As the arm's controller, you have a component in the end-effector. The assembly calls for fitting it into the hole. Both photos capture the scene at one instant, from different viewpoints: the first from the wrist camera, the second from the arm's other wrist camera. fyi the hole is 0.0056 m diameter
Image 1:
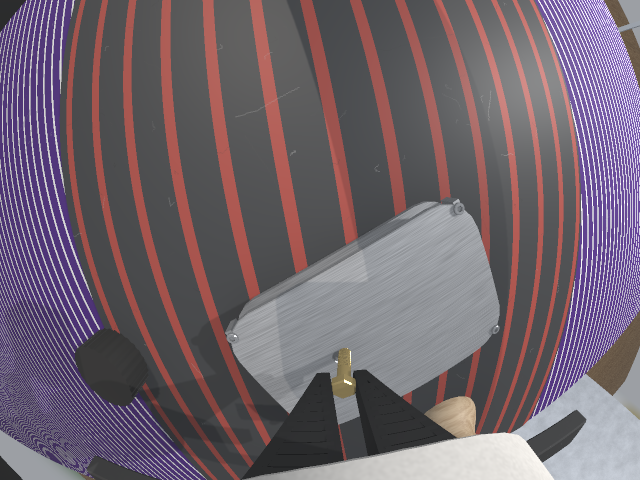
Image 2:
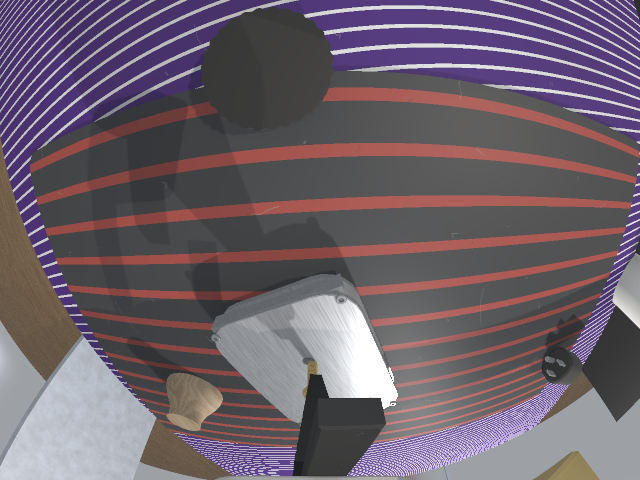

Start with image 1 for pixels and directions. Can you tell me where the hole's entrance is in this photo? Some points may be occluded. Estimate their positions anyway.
(340, 356)

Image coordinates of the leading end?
(344, 352)

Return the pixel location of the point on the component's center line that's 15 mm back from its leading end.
(343, 378)

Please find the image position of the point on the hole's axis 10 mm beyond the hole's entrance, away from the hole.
(343, 372)

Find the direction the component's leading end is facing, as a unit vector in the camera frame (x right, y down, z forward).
[0.12, -0.20, 0.97]

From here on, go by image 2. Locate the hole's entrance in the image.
(308, 361)

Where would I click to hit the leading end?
(312, 364)

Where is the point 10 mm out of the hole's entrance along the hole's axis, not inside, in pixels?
(308, 377)

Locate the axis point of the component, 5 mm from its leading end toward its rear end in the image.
(312, 371)

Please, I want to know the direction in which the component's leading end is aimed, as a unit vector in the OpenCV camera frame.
[-0.02, -0.26, 0.96]

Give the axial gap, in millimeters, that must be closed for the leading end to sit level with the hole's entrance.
0.5 mm

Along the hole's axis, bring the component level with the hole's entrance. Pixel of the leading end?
(312, 363)

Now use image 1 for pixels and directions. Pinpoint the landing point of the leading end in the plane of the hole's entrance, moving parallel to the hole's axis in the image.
(344, 351)

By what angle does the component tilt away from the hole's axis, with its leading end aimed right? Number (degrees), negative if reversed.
9

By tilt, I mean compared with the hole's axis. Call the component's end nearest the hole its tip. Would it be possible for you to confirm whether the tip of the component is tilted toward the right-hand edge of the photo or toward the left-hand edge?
It is tilted toward the right-hand edge.

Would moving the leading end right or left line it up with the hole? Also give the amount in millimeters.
2.1 mm left

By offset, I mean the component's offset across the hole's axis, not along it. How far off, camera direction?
1.8 mm too close to the camera.

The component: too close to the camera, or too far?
Too close
